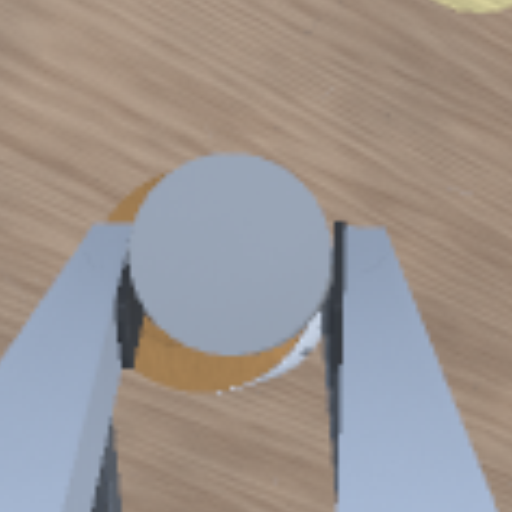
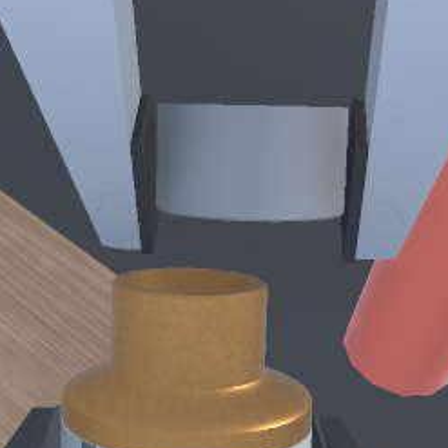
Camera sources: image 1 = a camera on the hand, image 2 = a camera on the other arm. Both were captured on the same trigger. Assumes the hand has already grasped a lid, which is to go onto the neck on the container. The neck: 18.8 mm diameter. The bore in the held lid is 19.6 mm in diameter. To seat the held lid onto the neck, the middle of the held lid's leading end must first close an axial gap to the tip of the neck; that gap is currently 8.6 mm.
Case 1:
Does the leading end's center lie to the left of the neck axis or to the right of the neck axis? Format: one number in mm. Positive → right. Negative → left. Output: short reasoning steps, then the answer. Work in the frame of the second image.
Leading end at (248, 210), neck at (189, 280)
Gap along the axis ≈ 8.6 mm
Pushed straight on, it lands at (246, 281)
Its miss has a component of 56.8 px right
Scale that way ≈ 8.32 px/mm
Offset = 56.8 / 8.32 = 6.8 mm
=> 6.8

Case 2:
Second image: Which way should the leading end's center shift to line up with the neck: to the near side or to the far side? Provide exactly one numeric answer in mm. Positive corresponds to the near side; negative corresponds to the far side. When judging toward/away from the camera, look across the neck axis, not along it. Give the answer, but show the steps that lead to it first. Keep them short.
Leading end at (248, 210), neck at (189, 280)
Gap along the axis ≈ 8.6 mm
Pushed straight on, it lands at (246, 281)
Its miss has a component of 1.2 px to the far side
Scale that way ≈ 1.51 px/mm
Offset = 1.2 / 1.51 = 0.8 mm
=> 0.8

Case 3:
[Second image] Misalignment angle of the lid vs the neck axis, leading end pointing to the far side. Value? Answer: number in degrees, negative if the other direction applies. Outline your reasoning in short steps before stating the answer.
If it were straight, the lid would be seen about 84° from end-on
It's seen about 84° from end-on
Its rear end leans 84 - 84 = 0°
=> 0
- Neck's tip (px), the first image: (191, 274)
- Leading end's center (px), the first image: (239, 260)
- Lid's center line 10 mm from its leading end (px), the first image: (232, 255)
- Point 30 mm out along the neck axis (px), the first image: (157, 259)
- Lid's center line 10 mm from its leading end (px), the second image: (251, 126)
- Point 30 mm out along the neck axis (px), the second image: (196, 27)
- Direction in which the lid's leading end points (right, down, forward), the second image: [-0.02, 0.99, 0.11]
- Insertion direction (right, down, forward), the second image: [-0.02, 0.99, 0.11]
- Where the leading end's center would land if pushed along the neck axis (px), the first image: (245, 264)

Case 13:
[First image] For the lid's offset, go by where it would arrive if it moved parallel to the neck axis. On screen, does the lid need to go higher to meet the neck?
No

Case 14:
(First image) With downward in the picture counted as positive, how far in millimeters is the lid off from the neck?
-1.2 mm

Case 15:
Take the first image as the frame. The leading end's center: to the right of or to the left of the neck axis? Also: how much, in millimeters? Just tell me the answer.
Right, 6.8 mm
